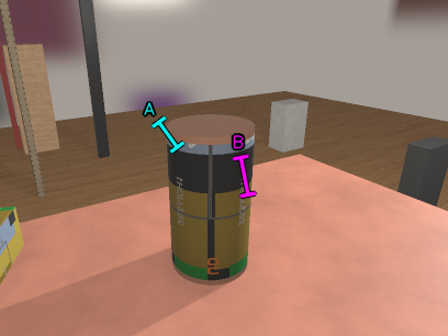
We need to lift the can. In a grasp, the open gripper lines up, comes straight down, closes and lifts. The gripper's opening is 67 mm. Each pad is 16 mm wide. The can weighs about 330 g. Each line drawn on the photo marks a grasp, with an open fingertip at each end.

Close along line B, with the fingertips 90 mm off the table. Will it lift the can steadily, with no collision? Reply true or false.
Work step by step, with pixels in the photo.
Open fingertips: (248, 194) and (240, 157)
Way in: a finger hits the can at (234, 119).
Answer: false
